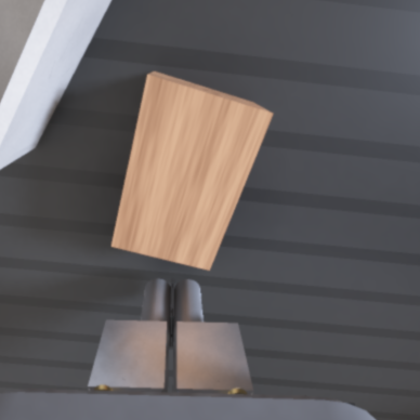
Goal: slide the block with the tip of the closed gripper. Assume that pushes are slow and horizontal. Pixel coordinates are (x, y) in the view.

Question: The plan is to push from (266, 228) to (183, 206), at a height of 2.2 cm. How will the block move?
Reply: It slides, and turns clockwise by about 30° (seen from above).
